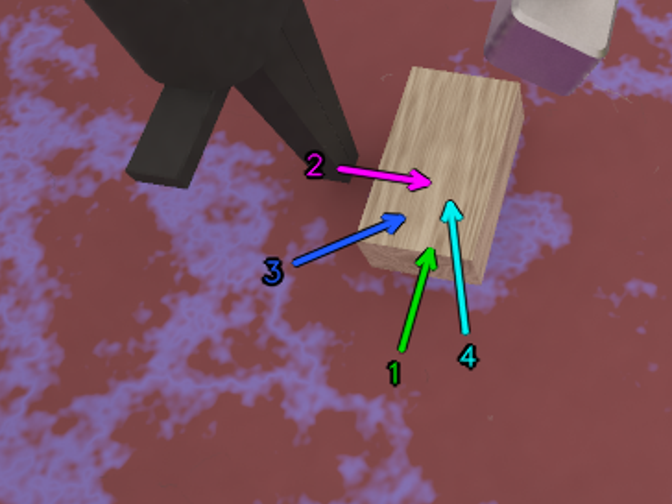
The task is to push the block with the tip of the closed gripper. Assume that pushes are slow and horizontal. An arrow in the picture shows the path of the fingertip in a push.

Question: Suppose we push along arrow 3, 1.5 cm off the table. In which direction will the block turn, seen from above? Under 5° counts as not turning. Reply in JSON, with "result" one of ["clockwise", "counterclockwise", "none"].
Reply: {"result": "counterclockwise"}
